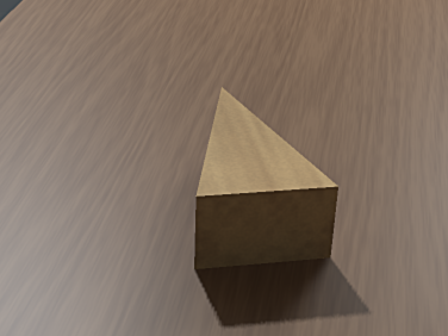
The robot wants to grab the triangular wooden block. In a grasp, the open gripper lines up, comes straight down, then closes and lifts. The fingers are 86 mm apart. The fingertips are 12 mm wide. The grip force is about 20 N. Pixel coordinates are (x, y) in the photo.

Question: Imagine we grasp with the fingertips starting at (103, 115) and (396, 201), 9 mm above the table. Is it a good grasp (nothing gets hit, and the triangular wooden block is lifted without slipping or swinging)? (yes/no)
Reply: yes
